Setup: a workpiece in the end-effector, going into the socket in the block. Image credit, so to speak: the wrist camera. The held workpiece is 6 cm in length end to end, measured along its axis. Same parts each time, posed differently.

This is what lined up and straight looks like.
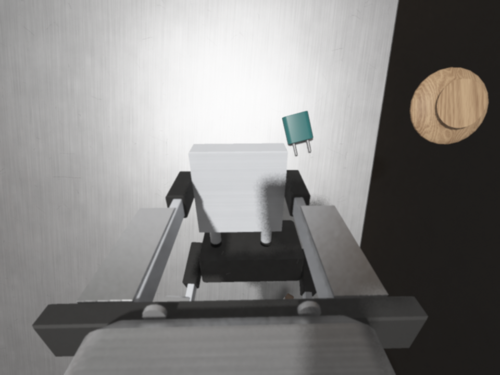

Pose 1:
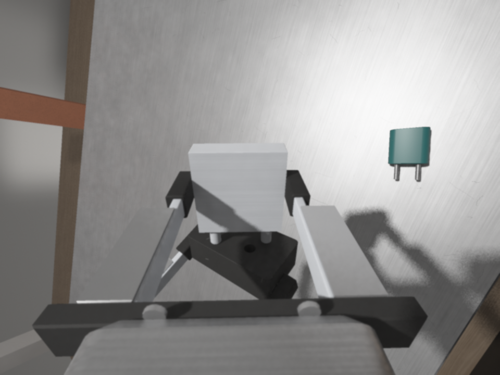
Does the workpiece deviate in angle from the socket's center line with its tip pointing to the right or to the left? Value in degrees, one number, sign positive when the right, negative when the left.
0

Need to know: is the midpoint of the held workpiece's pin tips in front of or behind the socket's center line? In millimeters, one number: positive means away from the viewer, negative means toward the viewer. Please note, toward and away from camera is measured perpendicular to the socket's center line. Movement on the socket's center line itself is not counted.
-3.0

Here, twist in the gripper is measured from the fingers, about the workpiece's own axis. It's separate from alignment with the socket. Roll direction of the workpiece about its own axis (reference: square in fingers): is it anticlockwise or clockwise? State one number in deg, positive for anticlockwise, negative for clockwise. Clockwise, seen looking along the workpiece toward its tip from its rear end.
0

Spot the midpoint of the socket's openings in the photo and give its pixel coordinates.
[229, 238]

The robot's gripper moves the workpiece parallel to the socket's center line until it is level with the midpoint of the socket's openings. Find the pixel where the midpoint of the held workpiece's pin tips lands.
[241, 240]

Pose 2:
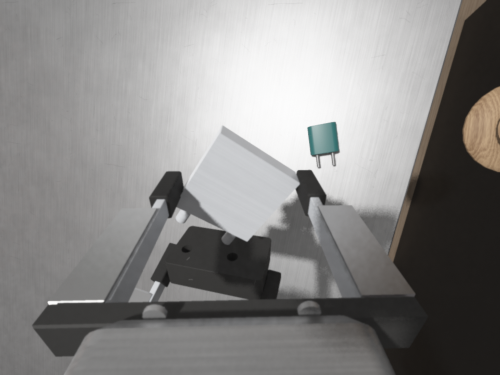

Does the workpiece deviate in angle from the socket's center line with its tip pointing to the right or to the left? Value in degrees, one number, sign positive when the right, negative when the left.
-33

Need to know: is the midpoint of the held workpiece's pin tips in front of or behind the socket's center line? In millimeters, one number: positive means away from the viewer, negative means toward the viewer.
1.6

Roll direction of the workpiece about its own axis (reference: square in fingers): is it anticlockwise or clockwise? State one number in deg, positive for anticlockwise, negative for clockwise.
-1

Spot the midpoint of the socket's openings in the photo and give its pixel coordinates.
[209, 252]

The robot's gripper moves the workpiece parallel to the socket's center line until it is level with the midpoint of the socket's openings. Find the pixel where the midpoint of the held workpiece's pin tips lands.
[206, 251]

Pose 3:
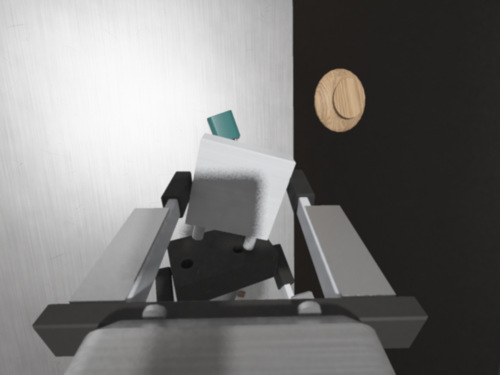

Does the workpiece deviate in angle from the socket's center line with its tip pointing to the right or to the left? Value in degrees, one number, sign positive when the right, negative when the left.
-14

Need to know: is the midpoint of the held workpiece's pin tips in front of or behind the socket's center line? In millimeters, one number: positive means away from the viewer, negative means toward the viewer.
5.6

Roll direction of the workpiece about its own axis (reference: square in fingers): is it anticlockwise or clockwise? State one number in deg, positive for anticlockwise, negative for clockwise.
1

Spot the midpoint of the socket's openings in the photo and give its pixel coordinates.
[213, 256]

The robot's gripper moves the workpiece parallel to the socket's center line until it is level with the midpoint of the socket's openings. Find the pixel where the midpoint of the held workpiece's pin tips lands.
[223, 248]

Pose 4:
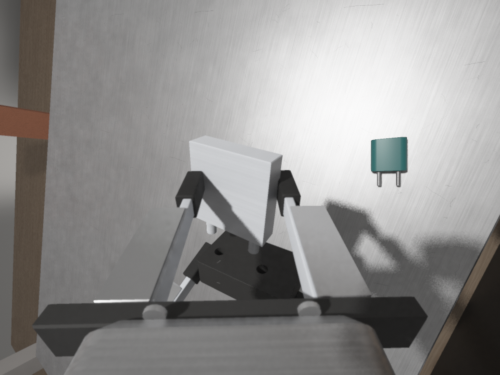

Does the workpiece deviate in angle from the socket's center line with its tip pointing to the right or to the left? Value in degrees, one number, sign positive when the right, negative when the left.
-3

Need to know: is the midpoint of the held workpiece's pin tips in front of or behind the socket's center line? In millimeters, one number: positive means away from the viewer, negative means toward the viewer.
3.9

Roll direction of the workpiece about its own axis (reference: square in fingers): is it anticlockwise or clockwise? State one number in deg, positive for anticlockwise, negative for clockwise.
-32

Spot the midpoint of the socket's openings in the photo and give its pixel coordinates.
[240, 259]

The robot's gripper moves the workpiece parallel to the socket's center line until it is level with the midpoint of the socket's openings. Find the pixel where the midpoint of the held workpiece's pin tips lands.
[232, 255]

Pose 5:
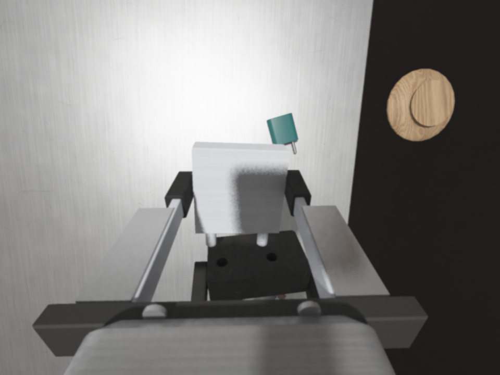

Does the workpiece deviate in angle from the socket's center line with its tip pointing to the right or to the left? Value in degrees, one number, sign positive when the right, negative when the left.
-4

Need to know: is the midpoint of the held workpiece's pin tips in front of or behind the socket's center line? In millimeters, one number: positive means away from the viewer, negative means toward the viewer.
3.7

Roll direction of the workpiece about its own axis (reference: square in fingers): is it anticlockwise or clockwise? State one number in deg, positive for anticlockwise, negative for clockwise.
4

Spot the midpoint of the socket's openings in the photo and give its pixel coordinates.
[247, 259]

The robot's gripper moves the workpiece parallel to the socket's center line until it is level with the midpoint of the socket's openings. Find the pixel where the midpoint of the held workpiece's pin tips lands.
[237, 255]
